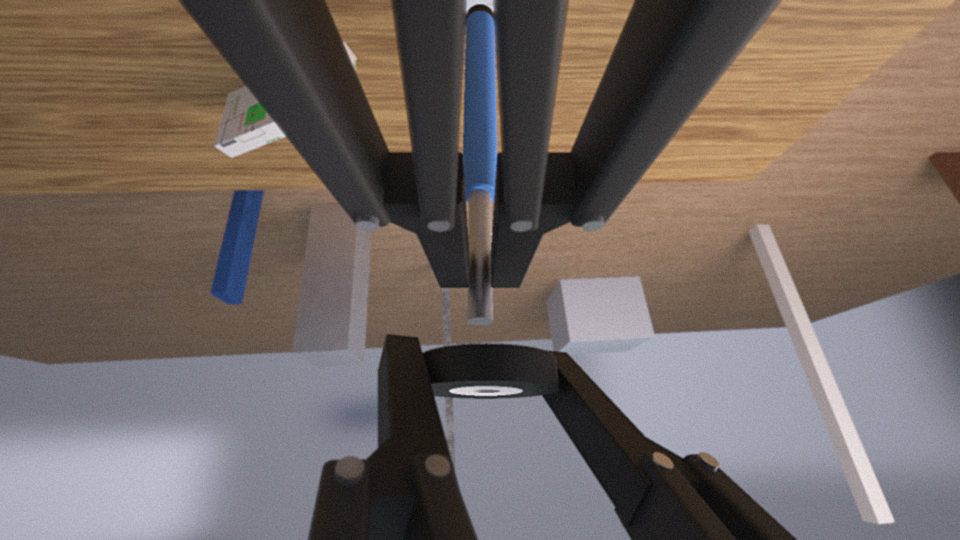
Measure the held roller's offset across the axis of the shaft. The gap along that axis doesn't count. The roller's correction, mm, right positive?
-1.8 mm
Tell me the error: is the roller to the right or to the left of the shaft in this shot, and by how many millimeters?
To the right, 1.8 millimeters
